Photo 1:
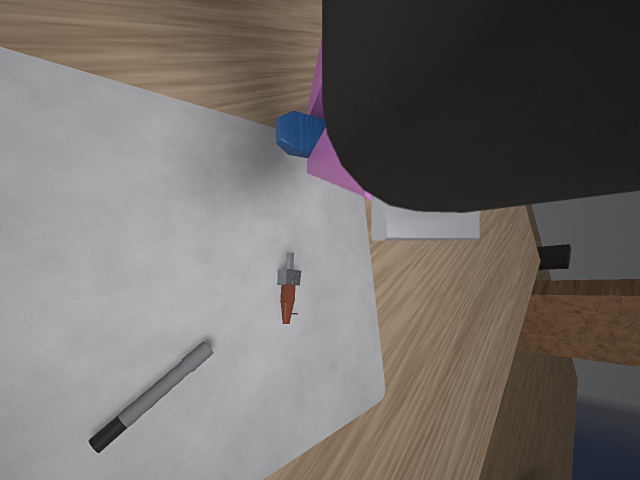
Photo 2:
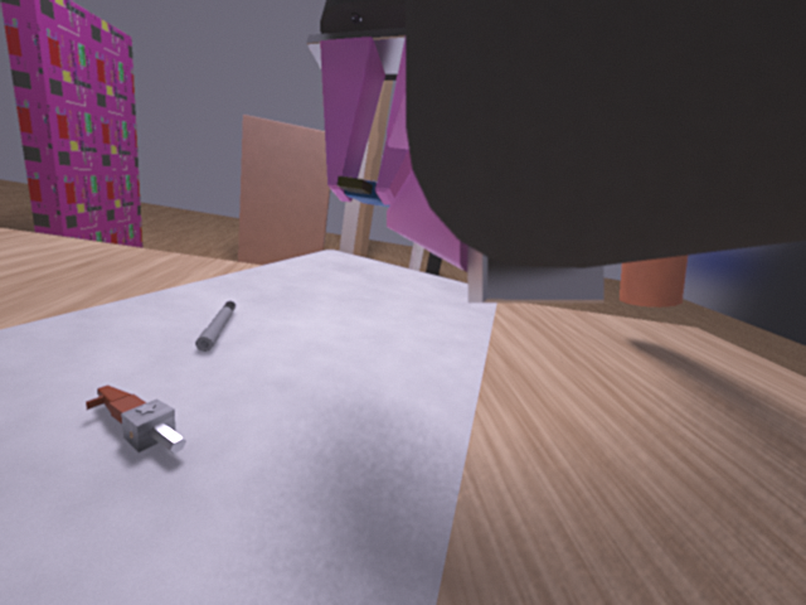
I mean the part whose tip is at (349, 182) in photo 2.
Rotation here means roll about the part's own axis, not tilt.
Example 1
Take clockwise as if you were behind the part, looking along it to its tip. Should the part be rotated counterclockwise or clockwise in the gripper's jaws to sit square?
clockwise
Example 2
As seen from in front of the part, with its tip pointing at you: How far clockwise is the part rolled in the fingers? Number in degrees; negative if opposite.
4.4
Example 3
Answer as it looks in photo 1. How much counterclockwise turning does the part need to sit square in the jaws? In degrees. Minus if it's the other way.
-4.4
